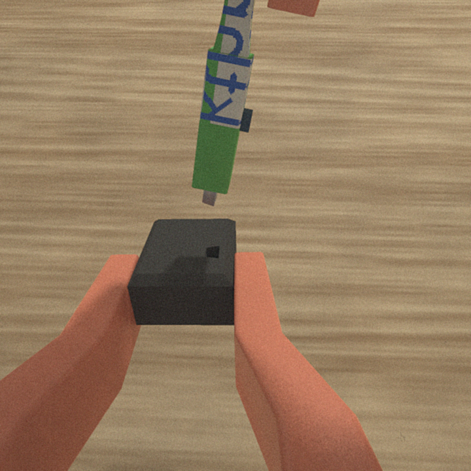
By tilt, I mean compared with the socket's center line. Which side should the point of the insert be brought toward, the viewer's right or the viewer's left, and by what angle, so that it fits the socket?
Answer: The viewer's right, 11°
